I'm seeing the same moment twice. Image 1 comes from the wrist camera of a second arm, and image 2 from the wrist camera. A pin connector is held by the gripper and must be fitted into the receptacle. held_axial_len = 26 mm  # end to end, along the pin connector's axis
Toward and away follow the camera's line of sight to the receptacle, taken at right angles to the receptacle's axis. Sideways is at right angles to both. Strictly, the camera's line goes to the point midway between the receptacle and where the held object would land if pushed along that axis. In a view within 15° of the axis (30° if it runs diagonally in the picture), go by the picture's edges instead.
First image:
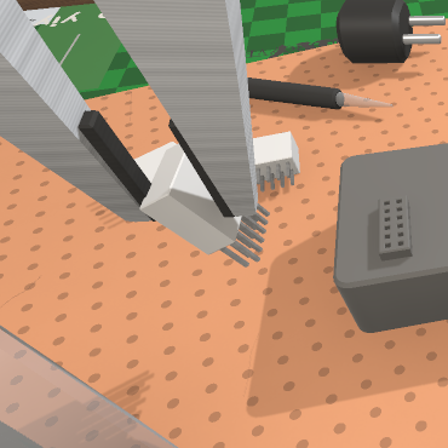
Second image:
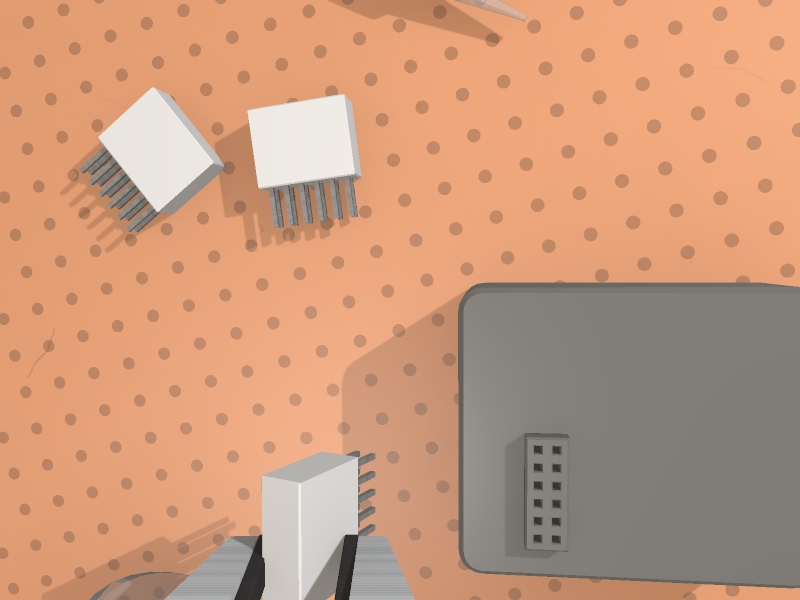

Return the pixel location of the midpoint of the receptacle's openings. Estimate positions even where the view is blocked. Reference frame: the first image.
[393, 222]

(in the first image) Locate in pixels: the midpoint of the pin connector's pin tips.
[258, 239]

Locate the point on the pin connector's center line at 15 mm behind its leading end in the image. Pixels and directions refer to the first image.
[209, 202]

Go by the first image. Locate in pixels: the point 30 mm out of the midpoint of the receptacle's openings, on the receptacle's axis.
[361, 131]

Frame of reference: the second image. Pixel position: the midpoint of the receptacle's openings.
[547, 495]

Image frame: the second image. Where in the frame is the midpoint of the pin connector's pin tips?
[365, 498]

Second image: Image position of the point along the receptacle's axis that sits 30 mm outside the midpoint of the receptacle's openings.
[562, 563]

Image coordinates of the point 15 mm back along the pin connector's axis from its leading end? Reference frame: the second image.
[320, 523]

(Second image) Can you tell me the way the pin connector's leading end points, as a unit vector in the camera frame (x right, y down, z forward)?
[0.47, -0.04, 0.88]

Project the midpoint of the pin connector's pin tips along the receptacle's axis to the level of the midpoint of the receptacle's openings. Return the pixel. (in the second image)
[367, 494]

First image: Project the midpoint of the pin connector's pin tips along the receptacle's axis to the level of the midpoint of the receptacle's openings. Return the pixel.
[262, 245]

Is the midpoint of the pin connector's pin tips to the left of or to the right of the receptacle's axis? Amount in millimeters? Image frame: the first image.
Left, 33.4 mm

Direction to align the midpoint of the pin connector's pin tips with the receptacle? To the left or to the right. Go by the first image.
Right

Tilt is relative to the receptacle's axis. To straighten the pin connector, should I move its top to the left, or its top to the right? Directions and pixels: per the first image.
Top to the right

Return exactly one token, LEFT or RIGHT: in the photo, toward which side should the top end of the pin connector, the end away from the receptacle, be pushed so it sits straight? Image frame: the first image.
RIGHT
